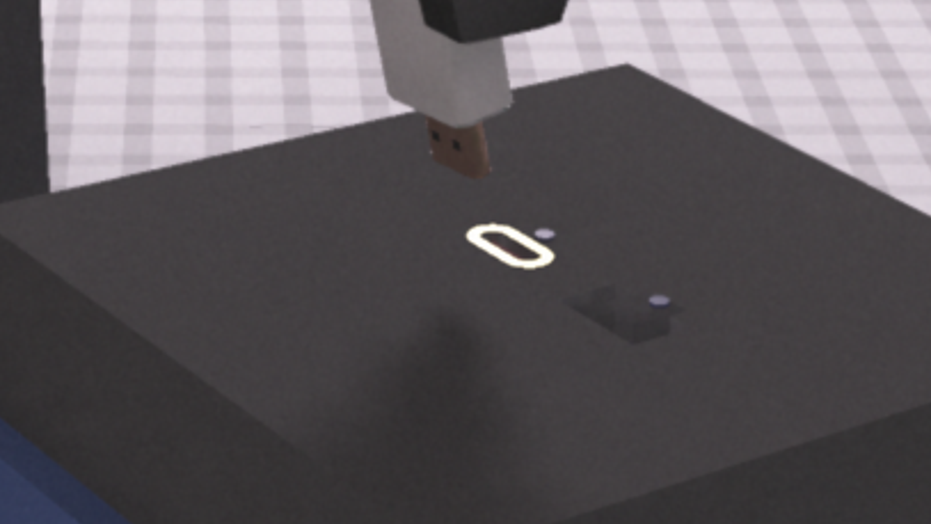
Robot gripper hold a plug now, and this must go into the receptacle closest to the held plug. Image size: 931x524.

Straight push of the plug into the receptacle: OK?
No. Swing the plug's top 11° right and 3° to the far side, pivoting on its tip. Move the plug 0.0051 m right and 0.0033 m to the far side. Then slide it straight in.
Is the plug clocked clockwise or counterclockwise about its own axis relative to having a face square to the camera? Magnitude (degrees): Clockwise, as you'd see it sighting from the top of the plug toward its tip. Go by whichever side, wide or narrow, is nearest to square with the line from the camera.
31° counterclockwise
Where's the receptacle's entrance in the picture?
[510, 246]
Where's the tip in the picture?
[461, 166]
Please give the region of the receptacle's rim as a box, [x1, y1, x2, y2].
[478, 230, 542, 262]
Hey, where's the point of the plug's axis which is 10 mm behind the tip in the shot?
[445, 73]
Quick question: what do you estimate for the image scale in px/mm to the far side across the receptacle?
3.9
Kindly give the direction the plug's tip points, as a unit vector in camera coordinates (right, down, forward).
[0.14, 0.82, 0.55]
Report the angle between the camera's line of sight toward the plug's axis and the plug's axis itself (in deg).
66
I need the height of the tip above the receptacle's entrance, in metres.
0.0098
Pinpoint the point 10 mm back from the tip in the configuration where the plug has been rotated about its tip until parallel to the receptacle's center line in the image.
[464, 71]
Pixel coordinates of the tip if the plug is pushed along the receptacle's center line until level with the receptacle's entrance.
[459, 257]
